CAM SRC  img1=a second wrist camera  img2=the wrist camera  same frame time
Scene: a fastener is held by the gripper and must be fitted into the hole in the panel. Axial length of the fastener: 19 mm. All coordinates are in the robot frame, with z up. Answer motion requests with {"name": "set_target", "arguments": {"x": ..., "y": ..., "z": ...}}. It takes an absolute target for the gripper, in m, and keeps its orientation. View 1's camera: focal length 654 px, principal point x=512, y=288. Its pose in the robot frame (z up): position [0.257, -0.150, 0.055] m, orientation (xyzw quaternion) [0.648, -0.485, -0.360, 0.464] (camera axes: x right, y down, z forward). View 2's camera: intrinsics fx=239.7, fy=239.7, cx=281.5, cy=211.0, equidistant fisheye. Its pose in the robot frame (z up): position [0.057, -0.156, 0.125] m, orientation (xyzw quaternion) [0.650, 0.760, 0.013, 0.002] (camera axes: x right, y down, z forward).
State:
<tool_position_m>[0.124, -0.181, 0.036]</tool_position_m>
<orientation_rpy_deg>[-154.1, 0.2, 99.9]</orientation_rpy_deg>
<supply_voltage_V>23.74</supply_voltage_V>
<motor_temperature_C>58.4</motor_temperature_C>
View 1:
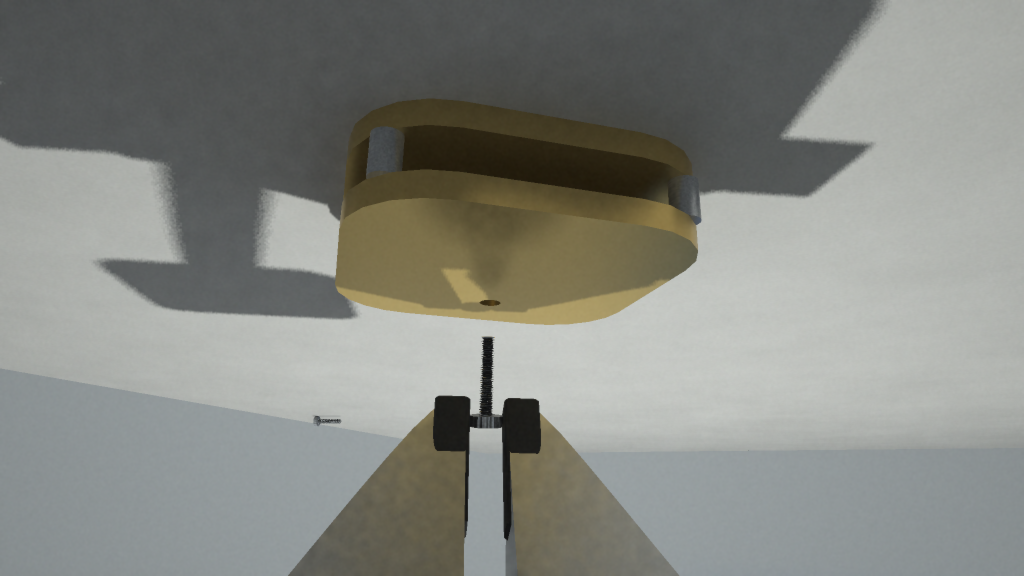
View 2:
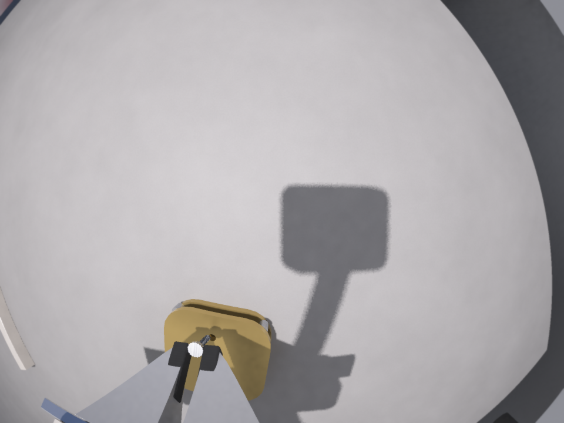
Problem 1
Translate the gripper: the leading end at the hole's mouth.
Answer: {"name": "set_target", "arguments": {"x": 0.128, "y": -0.180, "z": 0.030}}
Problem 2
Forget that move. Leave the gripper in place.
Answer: {"name": "set_target", "arguments": {"x": 0.124, "y": -0.181, "z": 0.036}}
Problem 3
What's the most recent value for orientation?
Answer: [-154.1, 0.2, 99.9]
